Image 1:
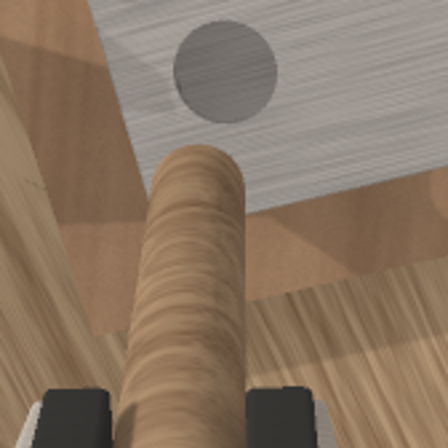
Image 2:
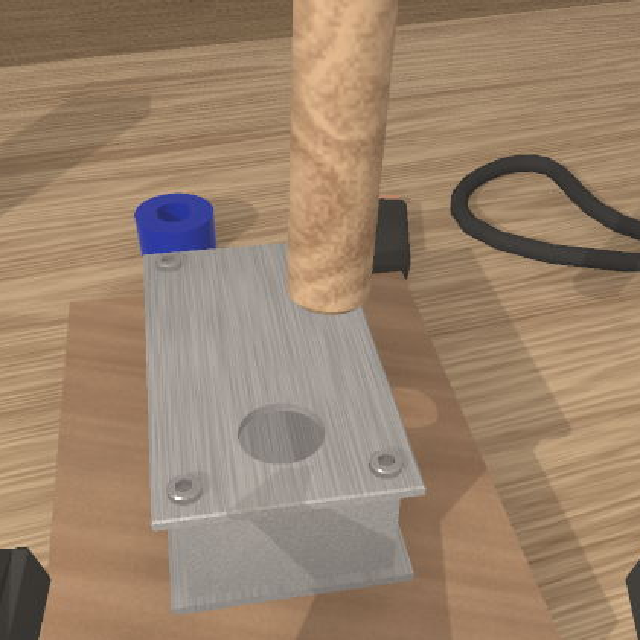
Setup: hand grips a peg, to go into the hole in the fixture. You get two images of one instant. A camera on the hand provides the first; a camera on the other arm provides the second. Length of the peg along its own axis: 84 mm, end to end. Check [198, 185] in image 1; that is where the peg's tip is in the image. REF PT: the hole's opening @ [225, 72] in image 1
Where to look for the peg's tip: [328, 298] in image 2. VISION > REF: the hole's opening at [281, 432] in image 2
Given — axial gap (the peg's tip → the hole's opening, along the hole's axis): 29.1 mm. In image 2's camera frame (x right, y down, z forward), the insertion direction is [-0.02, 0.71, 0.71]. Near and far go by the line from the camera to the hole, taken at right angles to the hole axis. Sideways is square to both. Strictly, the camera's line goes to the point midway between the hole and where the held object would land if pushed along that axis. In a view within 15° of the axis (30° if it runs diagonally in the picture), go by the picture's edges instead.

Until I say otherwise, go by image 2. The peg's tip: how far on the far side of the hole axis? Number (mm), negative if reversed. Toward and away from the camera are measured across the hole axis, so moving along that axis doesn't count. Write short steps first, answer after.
Image 2: tip at [328, 298], hole at [281, 432]
Image 1: tip at [198, 185], hole at [225, 72]
Let g be the gap along the axis, d the offset away from image 2's camera, and s the offset to the right in image 2
s ≈ 7.9 mm
In image 2 it looks 19.5 mm out along the axis: 0.71 g + 0.7 d - 0.03 s = 19.5
In image 1 it looks 2.8 mm across the axis (right is positive): 0.85 d + 0.52 s = 2.8
Solving: g = 29.3 mm, d = -1.5 mm
=> -1.5

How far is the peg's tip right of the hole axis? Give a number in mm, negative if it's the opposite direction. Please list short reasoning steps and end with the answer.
Tip at [328, 298], hole at [281, 432]
Gap along the axis ≈ 29.1 mm
Pushed straight in, it lands at [327, 437]
Its miss has a component of 45.5 px right
Scale that way ≈ 5.76 px/mm
Offset = 45.5 / 5.76 = 7.9 mm
=> 7.9

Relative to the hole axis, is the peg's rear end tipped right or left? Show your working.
Tip at [328, 298]
30 mm back along its center line: [340, 85]
If it were straight, that would be at [329, 93]
The difference has a component of 11.8 px right
At about 8.13 px/mm, that's 11.8 / 8.13 = 1.5 mm
Its rear end leans asin(1.5 / 30) = 3° that way, so its tip points left
=> right

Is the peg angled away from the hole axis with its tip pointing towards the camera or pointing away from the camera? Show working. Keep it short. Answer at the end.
If it were straight, the peg would be seen about 55° from end-on
It's seen about 60° from end-on
Its rear end leans 60 - 55 = 5° away from the camera, so its tip points towards the camera
=> towards
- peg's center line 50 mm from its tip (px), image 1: [187, 347]
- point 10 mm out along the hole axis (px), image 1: [217, 89]
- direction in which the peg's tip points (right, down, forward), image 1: [0.01, -0.41, 0.91]
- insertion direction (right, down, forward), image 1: [0.11, -0.38, 0.92]
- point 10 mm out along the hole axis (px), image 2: [279, 389]
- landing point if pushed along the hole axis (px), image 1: [222, 126]
